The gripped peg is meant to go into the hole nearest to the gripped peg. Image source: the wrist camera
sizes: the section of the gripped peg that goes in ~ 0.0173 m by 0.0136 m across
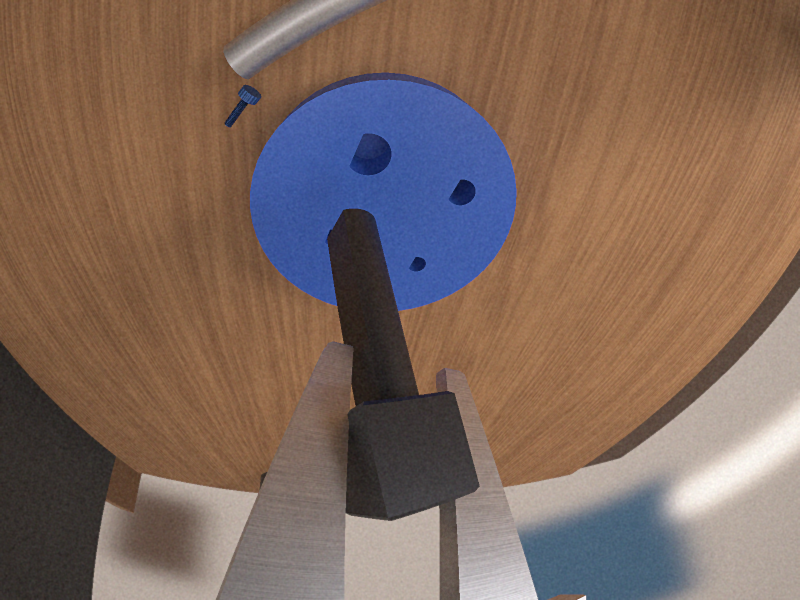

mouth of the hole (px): (368, 154)
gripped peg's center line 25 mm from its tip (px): (362, 296)
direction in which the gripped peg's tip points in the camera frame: [-0.22, -0.88, 0.43]
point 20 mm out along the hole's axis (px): (368, 175)
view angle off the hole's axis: 21 degrees
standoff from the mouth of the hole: 34.9 mm
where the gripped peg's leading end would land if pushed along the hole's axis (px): (352, 180)
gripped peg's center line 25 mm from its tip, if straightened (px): (345, 278)
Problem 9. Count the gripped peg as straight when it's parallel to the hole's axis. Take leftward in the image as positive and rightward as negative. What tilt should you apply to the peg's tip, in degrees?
-10°
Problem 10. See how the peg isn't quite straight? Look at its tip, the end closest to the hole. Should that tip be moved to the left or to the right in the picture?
Right
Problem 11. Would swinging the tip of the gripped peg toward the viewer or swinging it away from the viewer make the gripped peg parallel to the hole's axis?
away
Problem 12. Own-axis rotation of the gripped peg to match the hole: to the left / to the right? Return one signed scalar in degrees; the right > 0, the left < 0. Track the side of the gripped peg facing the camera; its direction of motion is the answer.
-2
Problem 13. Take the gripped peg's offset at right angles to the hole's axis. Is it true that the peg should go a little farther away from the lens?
No
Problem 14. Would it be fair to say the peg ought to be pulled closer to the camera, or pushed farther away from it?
pulled
